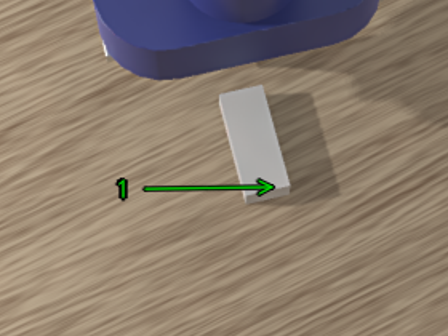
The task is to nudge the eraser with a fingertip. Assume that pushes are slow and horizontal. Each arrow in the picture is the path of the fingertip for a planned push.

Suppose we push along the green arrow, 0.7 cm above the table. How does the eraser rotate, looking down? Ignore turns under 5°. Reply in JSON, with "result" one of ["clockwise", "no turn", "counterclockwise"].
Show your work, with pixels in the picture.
The push goes from (145, 189) to (271, 187).
In the picture, it goes mostly right.
The center of mass is at (254, 144).
The push's line passes below the center of mass.
Pushing right, below the center of mass, turns it counterclockwise.
Answer: {"result": "counterclockwise"}
